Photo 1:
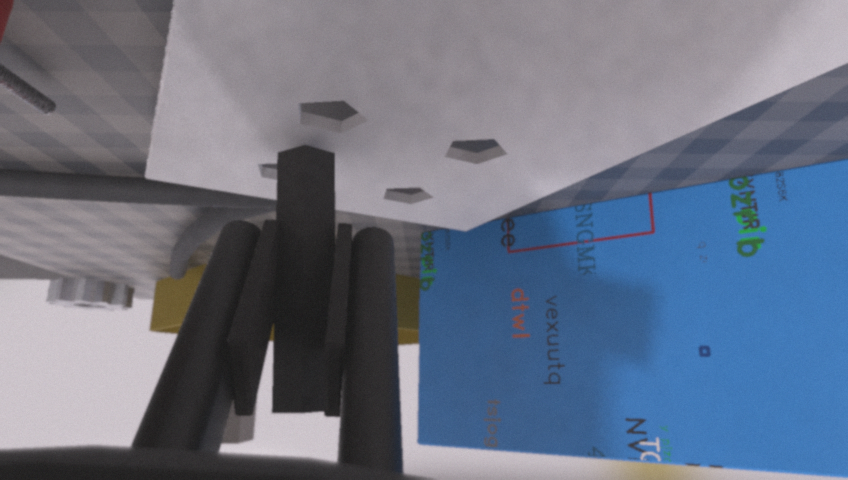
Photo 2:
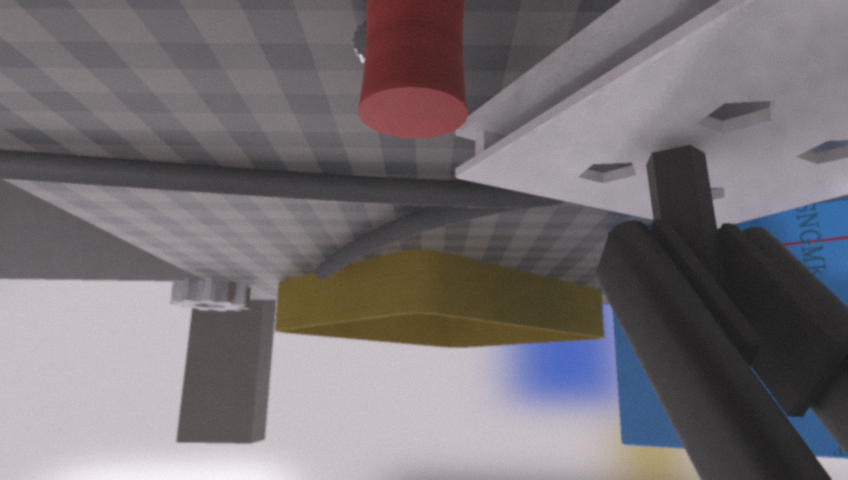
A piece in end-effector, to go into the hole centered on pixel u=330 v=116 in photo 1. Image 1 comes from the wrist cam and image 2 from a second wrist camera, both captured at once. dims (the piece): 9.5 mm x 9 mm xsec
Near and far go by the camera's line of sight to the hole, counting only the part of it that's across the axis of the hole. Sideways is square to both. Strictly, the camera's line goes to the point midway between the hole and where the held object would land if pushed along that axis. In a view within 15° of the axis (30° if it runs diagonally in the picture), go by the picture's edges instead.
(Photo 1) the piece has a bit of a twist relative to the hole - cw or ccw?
ccw
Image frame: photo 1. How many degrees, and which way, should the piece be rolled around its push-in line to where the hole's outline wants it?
21.0° clockwise.
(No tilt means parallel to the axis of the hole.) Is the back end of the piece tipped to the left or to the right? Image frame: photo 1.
right
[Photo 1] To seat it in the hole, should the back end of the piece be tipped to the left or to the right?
left
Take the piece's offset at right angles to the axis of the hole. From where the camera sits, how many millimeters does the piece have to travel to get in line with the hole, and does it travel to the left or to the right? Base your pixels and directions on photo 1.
3.3 mm, to the right
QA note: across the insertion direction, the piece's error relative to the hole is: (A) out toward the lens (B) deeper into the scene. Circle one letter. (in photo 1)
B
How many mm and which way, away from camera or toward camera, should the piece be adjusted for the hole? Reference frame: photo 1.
11.5 mm toward the camera.
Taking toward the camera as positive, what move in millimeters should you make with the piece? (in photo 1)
11.5 mm
